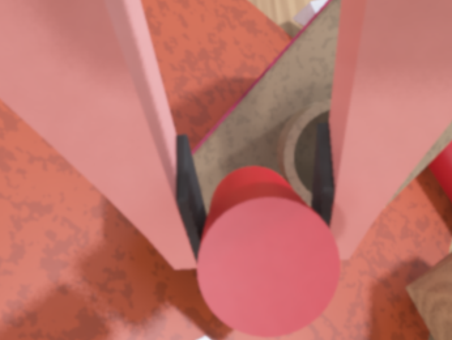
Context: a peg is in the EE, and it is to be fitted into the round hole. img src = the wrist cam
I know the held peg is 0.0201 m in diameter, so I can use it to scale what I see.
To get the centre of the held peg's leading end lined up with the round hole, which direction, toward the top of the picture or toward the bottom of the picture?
Up

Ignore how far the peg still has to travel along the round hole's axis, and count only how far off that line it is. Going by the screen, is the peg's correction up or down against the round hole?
The correction is up on the screen.

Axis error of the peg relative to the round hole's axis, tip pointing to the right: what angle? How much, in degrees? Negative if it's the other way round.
0

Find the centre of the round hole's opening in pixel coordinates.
(340, 155)

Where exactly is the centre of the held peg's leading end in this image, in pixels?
(252, 209)

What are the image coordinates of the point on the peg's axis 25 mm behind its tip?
(256, 224)

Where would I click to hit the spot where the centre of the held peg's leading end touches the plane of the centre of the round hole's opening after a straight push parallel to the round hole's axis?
(252, 209)

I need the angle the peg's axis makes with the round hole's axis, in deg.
0
